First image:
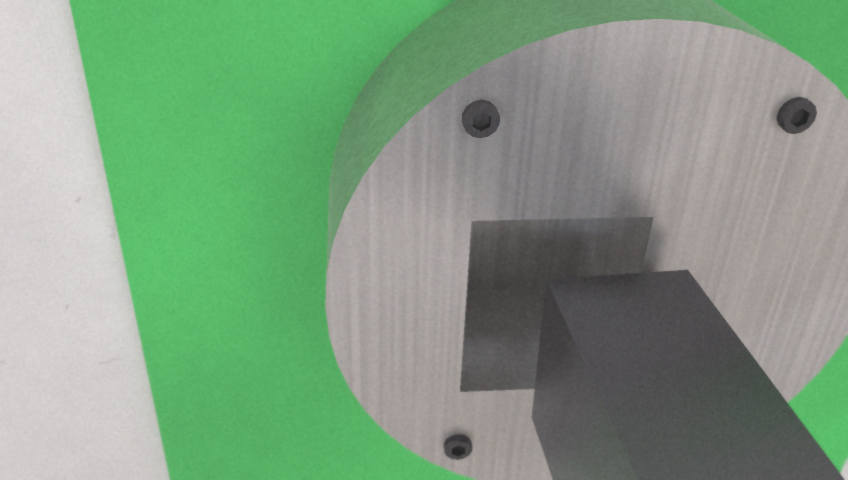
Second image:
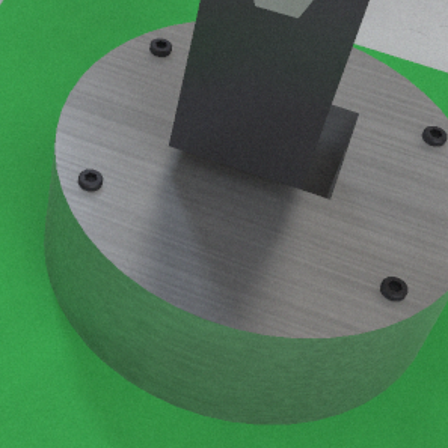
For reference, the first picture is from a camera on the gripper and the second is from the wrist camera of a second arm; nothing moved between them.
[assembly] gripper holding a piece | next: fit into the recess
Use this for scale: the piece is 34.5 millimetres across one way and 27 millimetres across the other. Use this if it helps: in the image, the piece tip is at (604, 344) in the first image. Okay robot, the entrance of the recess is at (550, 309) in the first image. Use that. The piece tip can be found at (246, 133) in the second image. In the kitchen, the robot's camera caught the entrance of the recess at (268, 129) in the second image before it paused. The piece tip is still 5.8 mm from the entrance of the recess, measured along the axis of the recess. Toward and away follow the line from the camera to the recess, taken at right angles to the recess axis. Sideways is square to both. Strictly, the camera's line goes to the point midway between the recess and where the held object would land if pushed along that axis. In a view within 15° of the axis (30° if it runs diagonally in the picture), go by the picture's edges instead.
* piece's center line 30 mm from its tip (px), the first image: (663, 460)
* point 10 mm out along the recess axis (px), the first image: (562, 341)
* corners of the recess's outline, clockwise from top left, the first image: (471, 220), (653, 216), (618, 385), (459, 392)
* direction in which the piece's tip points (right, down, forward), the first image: [-0.12, -0.52, 0.84]
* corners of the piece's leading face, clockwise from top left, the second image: (200, 82), (319, 119), (297, 187), (172, 147)
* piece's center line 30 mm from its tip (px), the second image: (270, 51)
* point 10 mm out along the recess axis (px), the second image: (277, 103)
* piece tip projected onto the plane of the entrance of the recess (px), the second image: (242, 148)
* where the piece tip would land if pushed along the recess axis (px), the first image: (596, 326)
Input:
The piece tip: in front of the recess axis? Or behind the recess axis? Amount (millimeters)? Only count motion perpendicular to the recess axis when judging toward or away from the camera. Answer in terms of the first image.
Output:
behind, 8.2 mm
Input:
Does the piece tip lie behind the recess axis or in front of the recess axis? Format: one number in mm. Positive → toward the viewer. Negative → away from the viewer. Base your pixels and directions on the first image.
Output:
-8.2
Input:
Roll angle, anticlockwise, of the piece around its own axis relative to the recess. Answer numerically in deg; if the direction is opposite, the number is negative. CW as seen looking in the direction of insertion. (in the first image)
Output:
1.3
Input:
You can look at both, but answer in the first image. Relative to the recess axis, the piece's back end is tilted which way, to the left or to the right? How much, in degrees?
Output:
right, 1.9°
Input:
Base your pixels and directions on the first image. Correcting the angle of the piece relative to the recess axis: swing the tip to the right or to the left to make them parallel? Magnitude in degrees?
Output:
right, 1.9°
